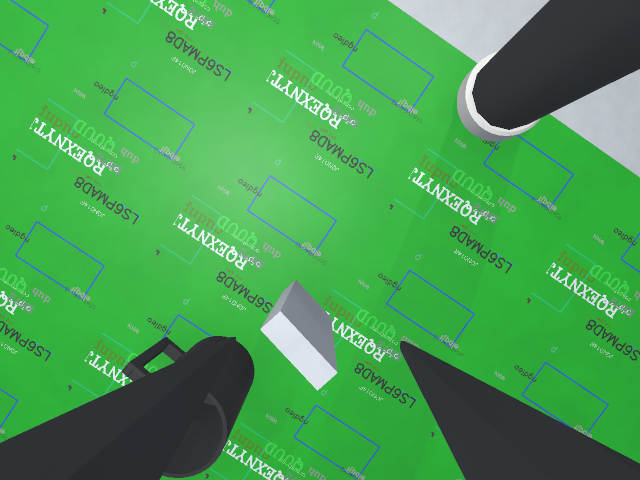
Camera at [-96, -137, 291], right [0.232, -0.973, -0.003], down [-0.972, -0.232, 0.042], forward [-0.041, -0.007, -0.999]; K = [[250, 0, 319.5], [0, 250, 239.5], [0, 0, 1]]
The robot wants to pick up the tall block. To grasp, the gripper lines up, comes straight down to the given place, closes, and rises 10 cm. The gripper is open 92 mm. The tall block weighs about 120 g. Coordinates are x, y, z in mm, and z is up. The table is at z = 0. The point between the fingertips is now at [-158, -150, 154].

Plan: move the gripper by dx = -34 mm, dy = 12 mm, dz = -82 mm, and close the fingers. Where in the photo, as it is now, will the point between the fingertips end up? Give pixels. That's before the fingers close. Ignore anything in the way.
[297, 335]

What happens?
It's held firmly, and lifts cleanly.

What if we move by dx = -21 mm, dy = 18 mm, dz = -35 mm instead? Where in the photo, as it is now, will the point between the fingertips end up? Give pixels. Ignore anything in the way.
[286, 343]

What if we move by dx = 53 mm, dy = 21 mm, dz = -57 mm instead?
[308, 238]
